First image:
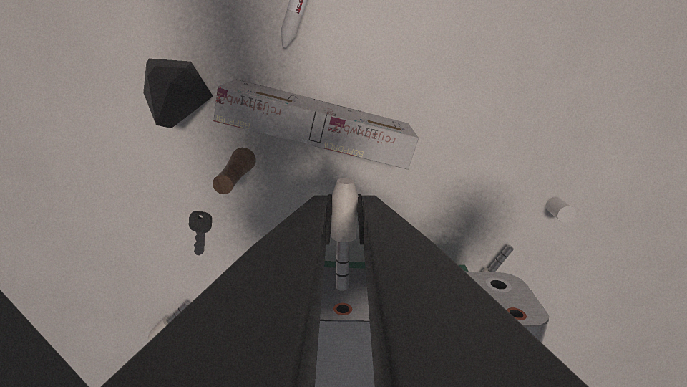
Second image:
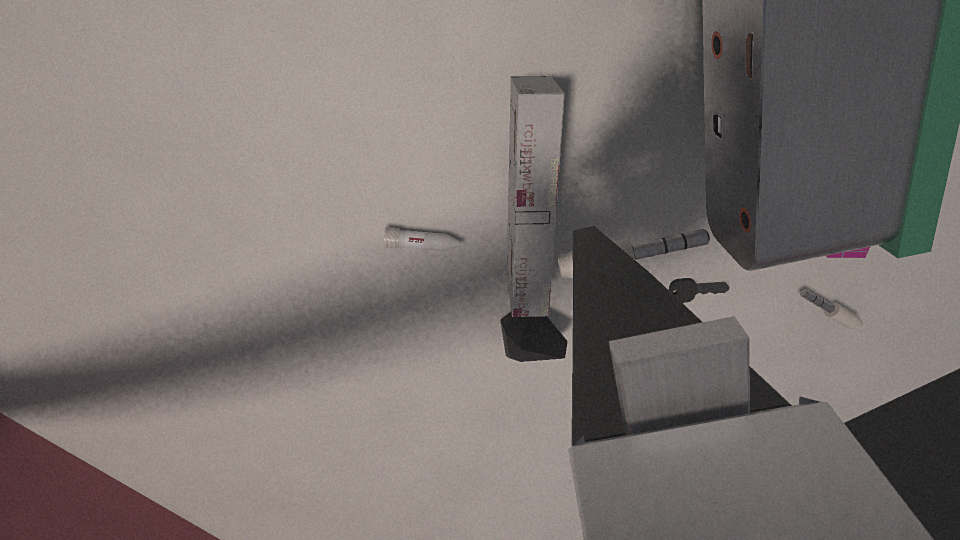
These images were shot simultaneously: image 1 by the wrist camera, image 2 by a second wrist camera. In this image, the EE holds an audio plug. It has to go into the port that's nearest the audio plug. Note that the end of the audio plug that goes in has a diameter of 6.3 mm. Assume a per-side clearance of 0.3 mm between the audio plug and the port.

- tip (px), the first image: (341, 288)
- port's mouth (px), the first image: (342, 308)
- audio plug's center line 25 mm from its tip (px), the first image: (343, 245)
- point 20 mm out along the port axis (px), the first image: (344, 277)
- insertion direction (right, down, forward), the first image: [-0.03, 0.93, 0.38]
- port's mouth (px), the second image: (745, 220)
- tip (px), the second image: (707, 236)
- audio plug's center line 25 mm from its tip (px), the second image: (643, 250)
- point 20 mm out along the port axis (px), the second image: (693, 231)
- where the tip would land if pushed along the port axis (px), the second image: (750, 227)
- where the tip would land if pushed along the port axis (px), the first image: (340, 314)

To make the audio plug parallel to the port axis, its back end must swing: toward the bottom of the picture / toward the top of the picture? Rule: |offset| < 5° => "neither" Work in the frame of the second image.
neither

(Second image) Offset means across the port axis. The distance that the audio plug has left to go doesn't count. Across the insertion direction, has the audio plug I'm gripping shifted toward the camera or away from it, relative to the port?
It has shifted toward the camera.

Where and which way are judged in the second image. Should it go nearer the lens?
No

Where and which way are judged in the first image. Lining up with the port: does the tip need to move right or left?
right

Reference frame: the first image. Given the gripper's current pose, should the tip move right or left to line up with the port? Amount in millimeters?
0.9 mm right
